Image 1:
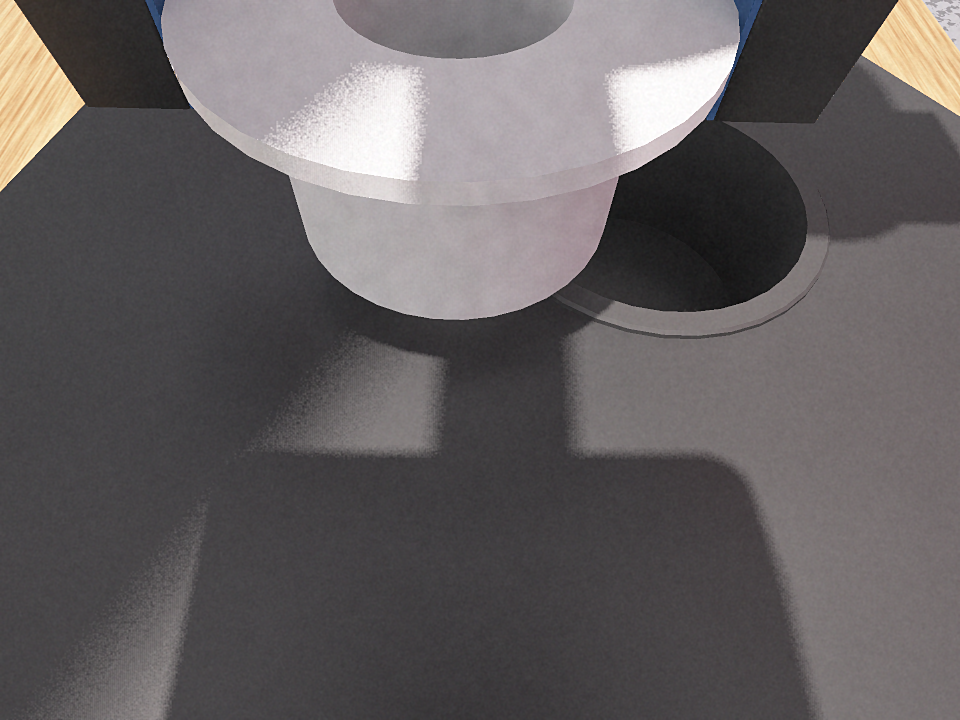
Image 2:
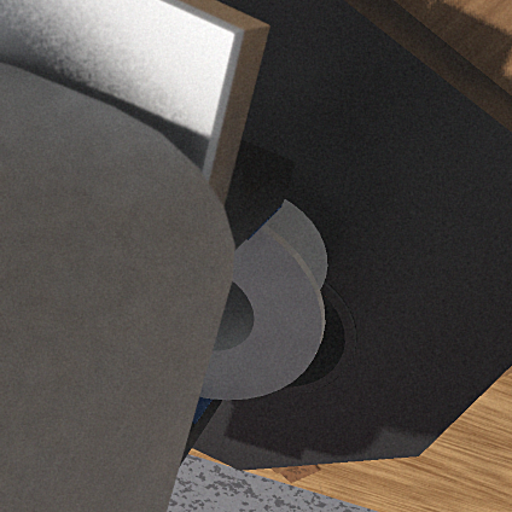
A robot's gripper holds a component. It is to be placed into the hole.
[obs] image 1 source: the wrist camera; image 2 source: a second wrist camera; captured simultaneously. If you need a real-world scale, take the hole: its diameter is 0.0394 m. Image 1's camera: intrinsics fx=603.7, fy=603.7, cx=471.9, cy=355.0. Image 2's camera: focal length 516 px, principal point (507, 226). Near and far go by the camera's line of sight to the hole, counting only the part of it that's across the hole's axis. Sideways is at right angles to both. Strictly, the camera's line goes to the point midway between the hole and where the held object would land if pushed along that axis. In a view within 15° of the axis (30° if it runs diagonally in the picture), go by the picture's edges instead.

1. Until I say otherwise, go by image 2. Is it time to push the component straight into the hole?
No. Move the component 15.0 mm right and 23.0 mm away from the camera. Then push it straight in.
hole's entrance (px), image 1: (654, 192)
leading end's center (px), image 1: (455, 198)
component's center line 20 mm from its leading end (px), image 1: (454, 26)
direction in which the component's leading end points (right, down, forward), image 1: [-0.02, 0.54, 0.84]
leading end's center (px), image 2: (253, 254)
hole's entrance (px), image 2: (272, 331)
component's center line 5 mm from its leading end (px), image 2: (244, 264)
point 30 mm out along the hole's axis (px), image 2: (215, 415)
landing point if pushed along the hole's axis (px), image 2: (264, 242)
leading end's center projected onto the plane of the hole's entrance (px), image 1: (455, 235)
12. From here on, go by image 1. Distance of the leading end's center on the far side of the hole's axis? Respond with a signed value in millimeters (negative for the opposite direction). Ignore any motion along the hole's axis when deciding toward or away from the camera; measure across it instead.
-13.5
